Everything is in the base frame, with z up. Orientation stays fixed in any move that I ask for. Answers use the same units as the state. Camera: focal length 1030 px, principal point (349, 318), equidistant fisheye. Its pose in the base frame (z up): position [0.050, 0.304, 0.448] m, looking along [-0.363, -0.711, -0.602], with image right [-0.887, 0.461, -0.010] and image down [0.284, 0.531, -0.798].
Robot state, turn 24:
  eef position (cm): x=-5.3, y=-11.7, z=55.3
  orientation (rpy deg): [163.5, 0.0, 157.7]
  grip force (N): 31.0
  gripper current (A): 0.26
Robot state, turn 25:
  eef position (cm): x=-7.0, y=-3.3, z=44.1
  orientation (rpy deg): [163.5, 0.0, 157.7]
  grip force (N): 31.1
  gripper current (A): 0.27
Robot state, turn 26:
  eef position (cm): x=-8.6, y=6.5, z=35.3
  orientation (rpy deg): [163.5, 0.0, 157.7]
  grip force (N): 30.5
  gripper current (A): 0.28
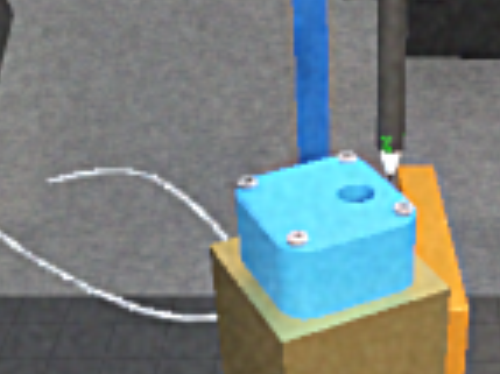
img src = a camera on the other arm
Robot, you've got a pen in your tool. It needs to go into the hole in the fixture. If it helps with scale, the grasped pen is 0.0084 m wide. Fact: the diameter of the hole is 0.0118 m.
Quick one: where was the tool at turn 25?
x=-7.0, y=-3.3, z=44.1
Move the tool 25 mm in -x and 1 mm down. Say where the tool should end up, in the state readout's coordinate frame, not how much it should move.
x=-11.1, y=6.5, z=35.2
